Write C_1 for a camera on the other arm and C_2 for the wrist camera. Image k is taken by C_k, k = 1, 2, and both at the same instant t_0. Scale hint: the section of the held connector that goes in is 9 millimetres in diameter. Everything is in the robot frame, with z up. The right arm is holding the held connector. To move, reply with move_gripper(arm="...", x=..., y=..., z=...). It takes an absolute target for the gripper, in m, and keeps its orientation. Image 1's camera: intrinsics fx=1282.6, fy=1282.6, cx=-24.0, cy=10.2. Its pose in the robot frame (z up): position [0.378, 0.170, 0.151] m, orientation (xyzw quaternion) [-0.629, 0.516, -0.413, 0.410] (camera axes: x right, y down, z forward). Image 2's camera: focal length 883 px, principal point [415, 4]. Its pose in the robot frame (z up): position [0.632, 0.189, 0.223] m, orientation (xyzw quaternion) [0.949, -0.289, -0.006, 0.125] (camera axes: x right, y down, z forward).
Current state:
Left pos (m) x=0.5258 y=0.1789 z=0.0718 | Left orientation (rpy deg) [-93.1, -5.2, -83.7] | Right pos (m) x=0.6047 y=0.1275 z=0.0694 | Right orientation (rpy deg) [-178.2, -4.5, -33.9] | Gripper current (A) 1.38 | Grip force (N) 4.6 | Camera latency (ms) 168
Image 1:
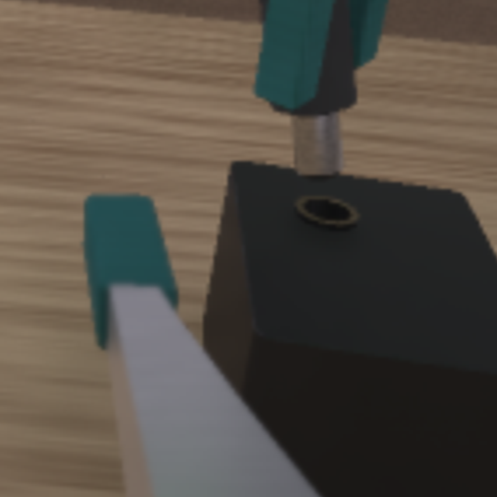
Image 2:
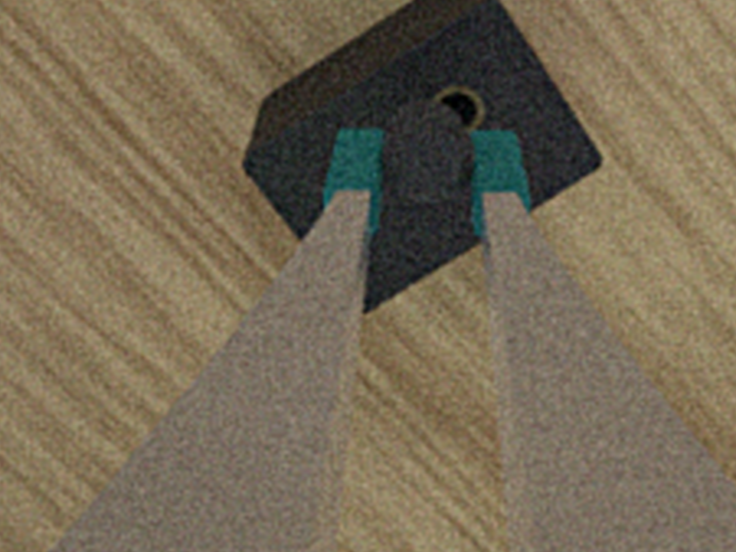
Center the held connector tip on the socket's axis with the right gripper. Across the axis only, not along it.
move_gripper(arm="right", x=0.6115, y=0.1235, z=0.0694)
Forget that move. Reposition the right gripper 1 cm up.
move_gripper(arm="right", x=0.6047, y=0.1275, z=0.0794)
